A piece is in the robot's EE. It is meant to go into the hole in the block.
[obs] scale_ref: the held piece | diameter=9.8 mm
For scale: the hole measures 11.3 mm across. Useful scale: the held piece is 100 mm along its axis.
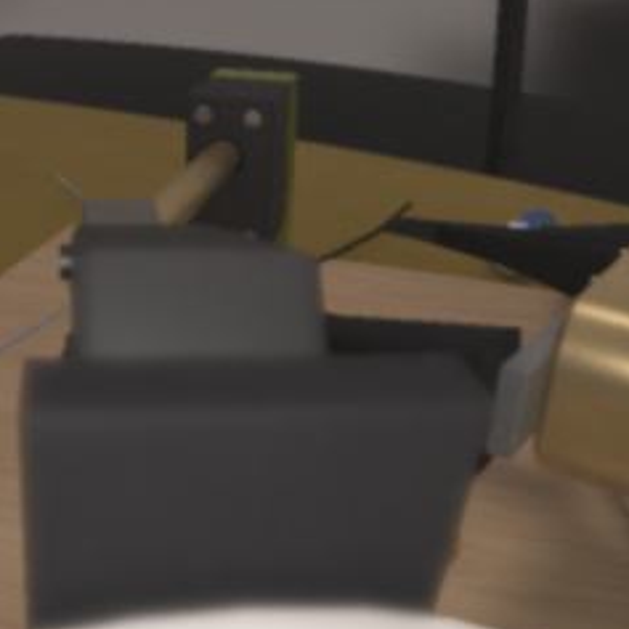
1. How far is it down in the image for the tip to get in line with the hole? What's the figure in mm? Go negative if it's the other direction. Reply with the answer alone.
+0.2
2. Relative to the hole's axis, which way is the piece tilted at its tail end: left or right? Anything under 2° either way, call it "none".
none
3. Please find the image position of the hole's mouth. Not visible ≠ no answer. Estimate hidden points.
(224, 156)
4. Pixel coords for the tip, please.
(223, 157)
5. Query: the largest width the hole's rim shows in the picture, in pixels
39 px
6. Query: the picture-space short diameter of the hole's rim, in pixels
36 px
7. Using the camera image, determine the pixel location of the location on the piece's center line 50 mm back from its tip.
(171, 209)
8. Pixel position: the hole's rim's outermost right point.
(244, 159)
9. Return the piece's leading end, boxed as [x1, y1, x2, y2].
[206, 140, 239, 173]
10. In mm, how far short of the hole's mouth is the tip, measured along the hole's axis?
1.5 mm
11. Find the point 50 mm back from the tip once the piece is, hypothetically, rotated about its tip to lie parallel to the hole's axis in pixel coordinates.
(174, 209)
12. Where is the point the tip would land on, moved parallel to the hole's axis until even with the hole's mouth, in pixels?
(224, 155)
